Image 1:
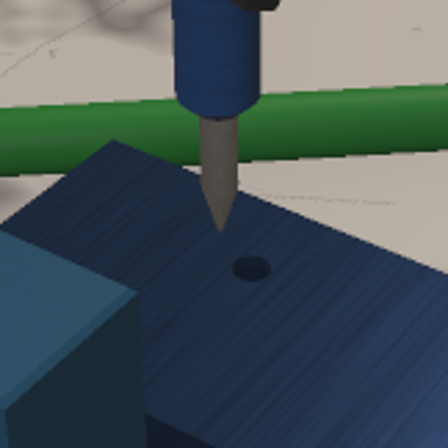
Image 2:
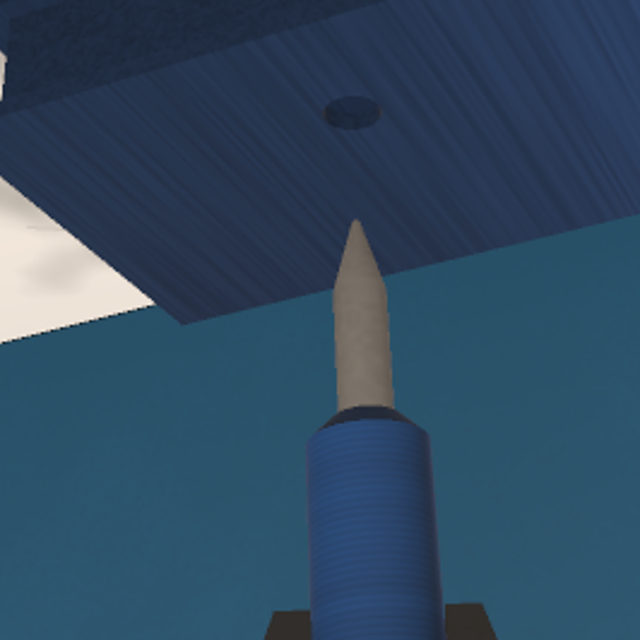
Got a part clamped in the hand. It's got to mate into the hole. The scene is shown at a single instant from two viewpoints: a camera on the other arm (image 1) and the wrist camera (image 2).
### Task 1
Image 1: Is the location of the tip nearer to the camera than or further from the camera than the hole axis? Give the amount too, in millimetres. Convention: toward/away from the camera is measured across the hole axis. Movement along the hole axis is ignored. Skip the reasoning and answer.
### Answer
2.2 mm nearer

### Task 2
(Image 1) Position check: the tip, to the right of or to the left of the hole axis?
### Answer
Left

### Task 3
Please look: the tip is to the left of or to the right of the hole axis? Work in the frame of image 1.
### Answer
Left

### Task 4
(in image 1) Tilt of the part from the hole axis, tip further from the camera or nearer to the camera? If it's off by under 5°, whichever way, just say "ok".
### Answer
ok

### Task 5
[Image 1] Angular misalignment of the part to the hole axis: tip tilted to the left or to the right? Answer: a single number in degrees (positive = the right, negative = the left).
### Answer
0

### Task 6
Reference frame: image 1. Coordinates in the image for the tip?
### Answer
(220, 228)

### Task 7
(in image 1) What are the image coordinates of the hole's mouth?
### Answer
(251, 268)

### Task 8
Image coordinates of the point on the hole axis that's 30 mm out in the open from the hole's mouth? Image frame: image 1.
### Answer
(251, 54)

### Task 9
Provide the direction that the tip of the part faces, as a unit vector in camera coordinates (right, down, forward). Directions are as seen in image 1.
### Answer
[-0.02, 0.81, 0.59]

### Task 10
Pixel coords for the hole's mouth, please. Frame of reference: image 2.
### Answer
(352, 113)

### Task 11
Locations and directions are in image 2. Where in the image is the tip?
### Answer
(355, 222)

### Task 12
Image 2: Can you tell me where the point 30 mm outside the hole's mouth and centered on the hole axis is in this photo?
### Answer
(364, 461)

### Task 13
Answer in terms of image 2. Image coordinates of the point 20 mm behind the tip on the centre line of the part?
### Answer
(368, 456)

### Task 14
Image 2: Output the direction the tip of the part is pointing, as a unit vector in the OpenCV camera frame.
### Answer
[-0.06, -0.85, 0.53]

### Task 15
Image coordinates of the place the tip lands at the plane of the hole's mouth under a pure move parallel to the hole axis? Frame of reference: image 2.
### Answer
(353, 142)

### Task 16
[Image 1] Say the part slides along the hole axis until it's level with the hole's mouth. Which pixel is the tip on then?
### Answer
(221, 281)
